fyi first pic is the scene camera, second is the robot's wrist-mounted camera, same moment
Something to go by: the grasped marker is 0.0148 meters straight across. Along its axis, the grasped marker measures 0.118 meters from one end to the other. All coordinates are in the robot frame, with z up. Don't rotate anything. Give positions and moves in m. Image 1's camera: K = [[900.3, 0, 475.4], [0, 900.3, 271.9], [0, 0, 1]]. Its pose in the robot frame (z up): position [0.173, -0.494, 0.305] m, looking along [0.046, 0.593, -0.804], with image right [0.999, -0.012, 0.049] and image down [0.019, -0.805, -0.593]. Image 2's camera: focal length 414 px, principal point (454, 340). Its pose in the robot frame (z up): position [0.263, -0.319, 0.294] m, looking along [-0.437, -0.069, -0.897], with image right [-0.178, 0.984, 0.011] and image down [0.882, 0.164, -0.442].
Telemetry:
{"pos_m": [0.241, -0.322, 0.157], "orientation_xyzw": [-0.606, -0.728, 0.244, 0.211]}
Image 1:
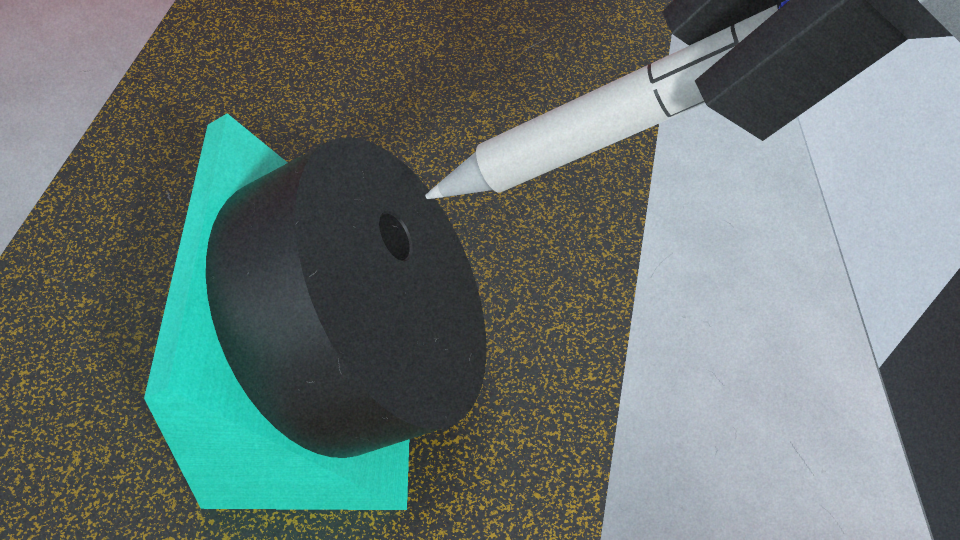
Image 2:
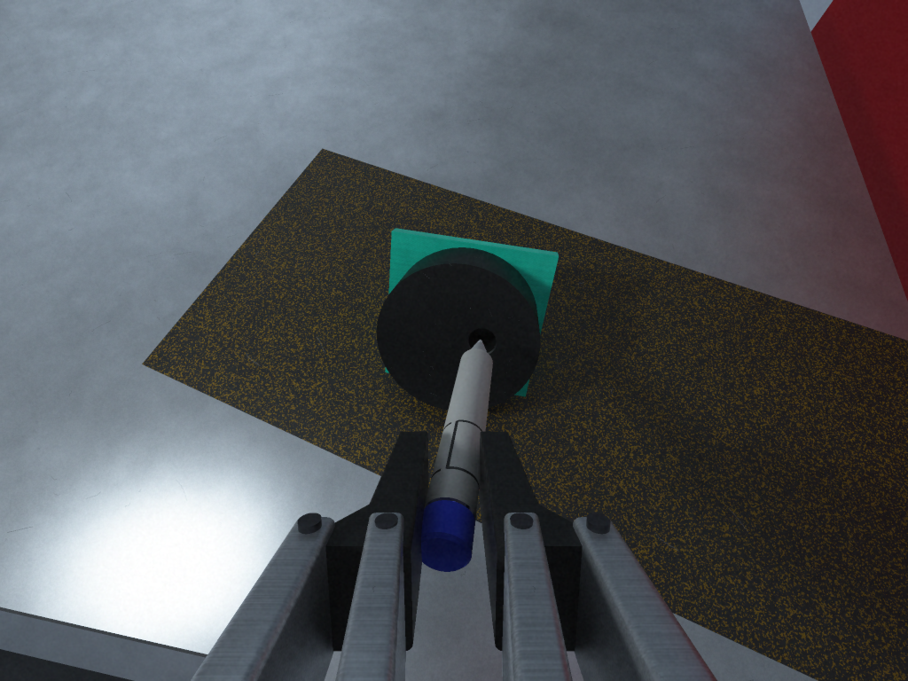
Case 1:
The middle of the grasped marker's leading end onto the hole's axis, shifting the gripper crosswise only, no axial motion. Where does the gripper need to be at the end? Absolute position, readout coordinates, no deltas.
[0.247, -0.321, 0.149]
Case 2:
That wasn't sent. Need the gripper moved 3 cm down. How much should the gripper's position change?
[0.000, 0.000, -0.030]
